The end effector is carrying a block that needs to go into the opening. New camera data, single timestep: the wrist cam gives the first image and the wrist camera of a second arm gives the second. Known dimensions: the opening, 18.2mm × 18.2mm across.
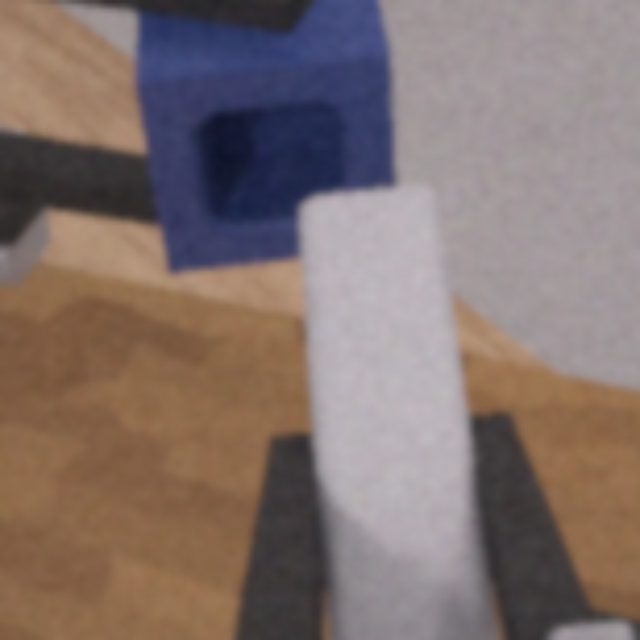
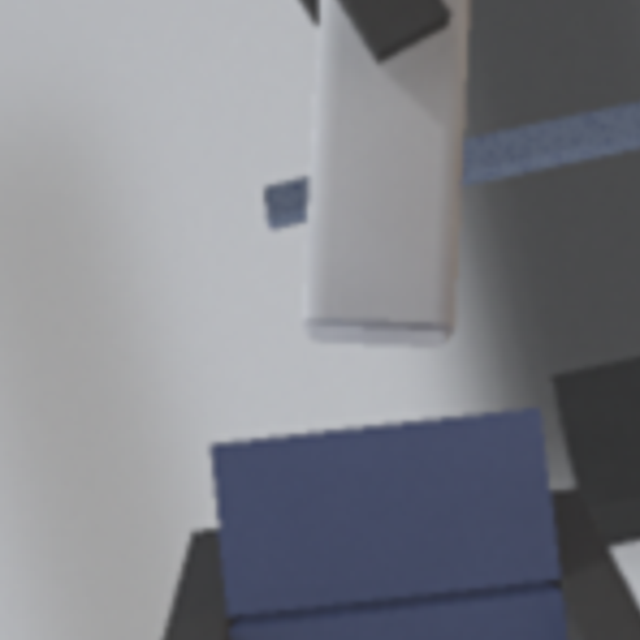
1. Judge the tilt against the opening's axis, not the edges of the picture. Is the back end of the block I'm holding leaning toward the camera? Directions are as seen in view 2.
Yes.
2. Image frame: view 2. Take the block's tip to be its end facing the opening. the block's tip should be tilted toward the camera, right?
yes
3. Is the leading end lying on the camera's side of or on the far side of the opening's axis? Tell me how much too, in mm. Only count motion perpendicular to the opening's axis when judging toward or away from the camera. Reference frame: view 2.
Far side, 11.1 mm
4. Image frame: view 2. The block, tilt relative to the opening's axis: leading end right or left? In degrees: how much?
Left, 9 degrees
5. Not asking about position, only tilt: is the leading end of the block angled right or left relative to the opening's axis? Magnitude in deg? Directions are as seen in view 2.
Left, 9 degrees
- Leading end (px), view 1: (371, 232)
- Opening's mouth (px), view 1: (273, 169)
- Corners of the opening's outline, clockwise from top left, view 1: (194, 120), (340, 104), (348, 216), (210, 232)
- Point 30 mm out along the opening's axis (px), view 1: (289, 331)
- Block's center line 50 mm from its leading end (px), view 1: (409, 598)
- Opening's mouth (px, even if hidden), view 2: (376, 441)
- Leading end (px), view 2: (377, 337)
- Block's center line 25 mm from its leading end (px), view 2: (387, 121)
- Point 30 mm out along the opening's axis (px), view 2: (346, 164)
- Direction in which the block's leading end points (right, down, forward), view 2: [-0.04, 1.00, 0.01]
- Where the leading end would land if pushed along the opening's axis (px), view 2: (389, 449)
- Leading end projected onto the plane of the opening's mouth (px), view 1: (360, 168)
